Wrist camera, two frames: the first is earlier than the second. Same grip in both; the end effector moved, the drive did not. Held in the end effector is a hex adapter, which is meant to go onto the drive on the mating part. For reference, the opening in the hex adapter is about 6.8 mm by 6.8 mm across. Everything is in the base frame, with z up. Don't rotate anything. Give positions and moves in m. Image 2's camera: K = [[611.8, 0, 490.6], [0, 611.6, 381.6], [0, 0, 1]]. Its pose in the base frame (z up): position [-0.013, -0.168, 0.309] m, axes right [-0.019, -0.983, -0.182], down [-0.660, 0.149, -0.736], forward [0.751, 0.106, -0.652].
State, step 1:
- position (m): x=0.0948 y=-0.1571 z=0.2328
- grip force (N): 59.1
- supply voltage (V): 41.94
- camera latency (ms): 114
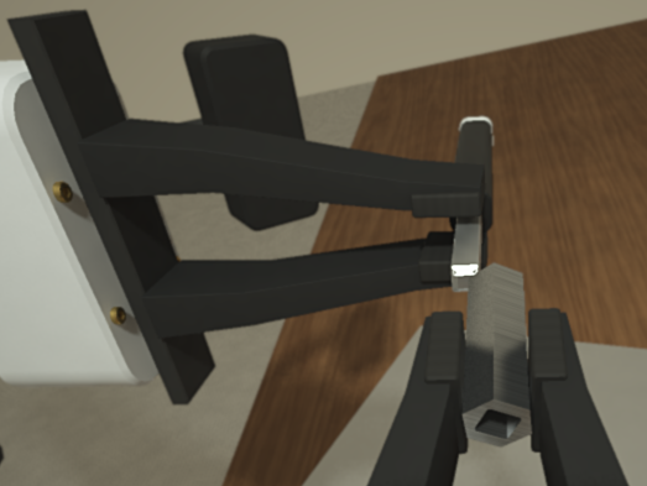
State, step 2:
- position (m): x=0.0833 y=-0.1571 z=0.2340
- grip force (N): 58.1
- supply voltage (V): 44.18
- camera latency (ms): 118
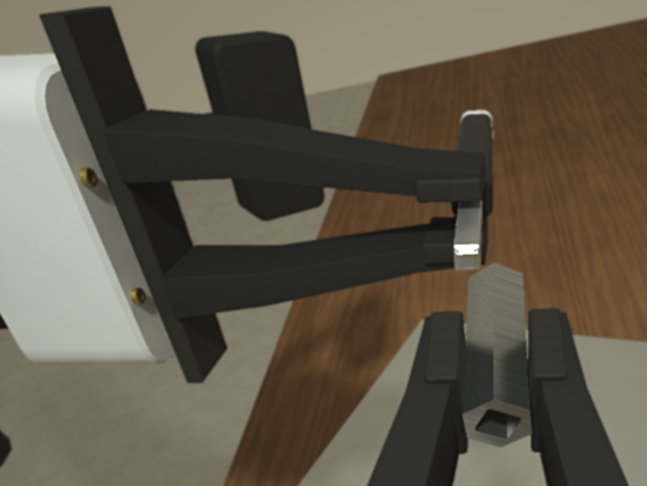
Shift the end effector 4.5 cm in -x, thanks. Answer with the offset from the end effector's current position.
x=-0.0450 y=0.0000 z=0.0000

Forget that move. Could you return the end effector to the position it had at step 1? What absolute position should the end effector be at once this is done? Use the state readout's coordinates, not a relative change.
x=0.0948 y=-0.1571 z=0.2328

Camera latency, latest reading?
118 ms
